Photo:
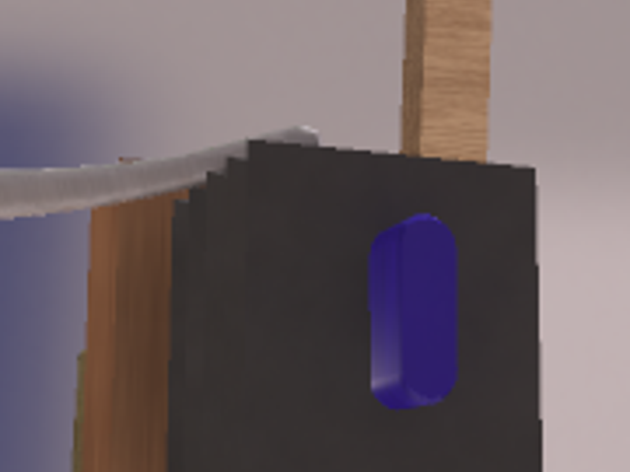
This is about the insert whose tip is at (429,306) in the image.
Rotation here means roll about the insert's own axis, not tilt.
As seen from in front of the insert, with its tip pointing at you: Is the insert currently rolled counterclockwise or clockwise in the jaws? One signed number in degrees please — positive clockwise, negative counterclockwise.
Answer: 16
